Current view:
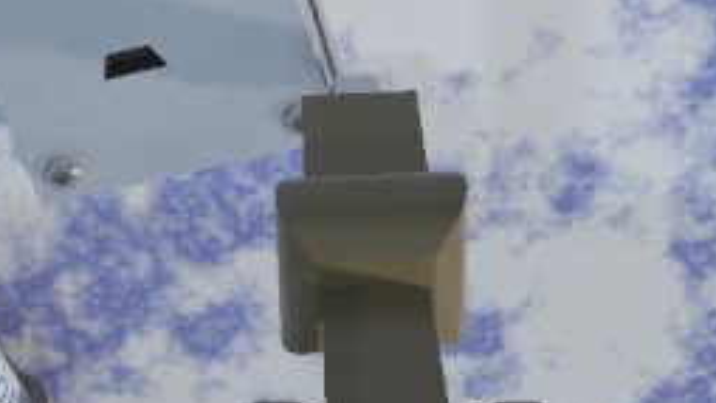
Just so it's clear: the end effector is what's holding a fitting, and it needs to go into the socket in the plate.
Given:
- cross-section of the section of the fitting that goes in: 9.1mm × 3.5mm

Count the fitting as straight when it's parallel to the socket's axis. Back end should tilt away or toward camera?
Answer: away
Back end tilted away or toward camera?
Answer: toward
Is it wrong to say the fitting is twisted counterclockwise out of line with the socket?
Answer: Yes
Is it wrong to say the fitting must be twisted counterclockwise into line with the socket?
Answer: No
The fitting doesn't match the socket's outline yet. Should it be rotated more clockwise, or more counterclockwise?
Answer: It should be rotated more counterclockwise.
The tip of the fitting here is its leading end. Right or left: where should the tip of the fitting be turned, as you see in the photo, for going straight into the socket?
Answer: right
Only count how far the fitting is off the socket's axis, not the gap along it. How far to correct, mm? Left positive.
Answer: 33.3 mm
